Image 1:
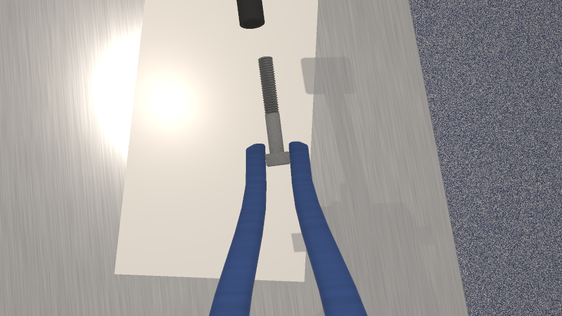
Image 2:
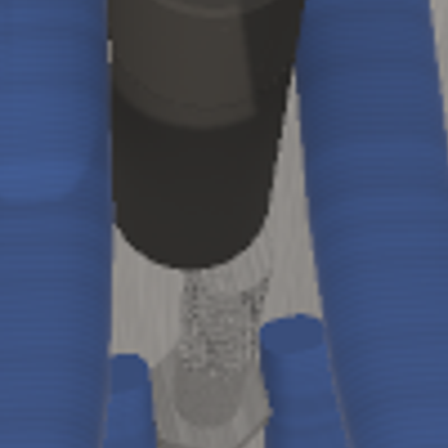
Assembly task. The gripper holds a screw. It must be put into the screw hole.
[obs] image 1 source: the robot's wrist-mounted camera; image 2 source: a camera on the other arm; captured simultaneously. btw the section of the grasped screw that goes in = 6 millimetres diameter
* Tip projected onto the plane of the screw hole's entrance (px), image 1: [260, 22]
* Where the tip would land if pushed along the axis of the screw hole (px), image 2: [240, 179]
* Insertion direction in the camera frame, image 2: [0.04, -0.40, -0.92]
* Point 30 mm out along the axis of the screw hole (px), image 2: [178, 328]
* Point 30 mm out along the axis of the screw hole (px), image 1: [261, 98]
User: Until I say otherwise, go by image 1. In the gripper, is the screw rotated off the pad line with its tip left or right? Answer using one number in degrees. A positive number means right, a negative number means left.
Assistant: -4
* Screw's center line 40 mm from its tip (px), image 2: [206, 399]
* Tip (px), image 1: [265, 58]
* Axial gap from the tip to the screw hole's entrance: 14.5 mm
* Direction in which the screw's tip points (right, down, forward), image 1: [-0.12, -0.99, 0.02]
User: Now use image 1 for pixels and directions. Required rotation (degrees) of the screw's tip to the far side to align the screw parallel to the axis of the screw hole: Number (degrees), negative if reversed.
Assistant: 0
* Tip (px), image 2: [230, 251]
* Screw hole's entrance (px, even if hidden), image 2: [189, 193]
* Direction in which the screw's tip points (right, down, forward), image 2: [0.04, -0.40, -0.92]
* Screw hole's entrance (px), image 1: [252, 23]
